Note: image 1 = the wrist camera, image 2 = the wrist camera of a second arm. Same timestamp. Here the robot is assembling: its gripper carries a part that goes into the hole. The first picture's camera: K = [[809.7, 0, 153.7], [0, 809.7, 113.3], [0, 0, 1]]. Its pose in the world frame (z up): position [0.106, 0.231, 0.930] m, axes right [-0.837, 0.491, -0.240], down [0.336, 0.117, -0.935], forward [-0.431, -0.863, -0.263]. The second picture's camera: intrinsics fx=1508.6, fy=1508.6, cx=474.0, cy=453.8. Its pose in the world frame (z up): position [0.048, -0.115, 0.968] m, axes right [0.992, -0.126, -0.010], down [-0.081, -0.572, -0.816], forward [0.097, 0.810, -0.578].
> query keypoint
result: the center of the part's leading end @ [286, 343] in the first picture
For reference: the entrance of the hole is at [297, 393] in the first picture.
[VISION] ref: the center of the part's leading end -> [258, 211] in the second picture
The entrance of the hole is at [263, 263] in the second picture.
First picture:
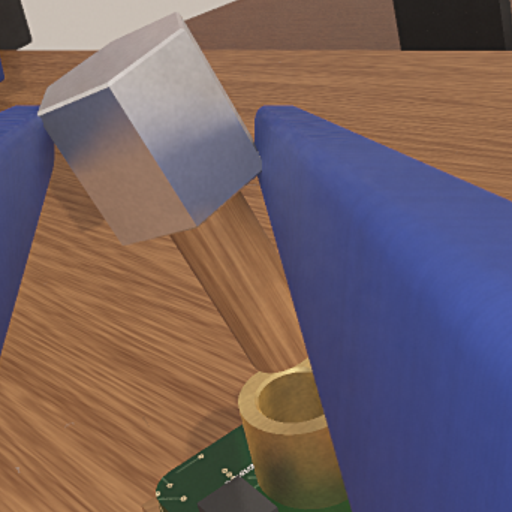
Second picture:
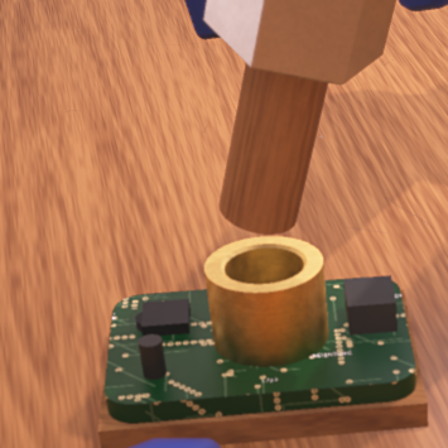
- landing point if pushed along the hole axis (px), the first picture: [297, 393]
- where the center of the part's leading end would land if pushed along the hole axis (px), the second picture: [263, 263]
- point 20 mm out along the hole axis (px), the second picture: [253, 158]
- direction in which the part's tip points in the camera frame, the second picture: [-0.27, 0.73, 0.62]

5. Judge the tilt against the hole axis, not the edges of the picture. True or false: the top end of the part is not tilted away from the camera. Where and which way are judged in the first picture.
True

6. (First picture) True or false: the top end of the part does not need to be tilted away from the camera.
False
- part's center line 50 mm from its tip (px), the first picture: [136, 103]
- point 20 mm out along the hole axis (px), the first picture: [274, 293]
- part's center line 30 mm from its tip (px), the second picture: [290, 56]
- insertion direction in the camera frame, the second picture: [0.01, 0.82, 0.58]

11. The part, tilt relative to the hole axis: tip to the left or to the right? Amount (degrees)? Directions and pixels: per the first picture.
right, 17°
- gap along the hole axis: 10 mm

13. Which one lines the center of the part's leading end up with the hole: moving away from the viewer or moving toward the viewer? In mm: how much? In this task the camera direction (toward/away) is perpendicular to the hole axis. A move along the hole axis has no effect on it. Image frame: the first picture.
0 mm
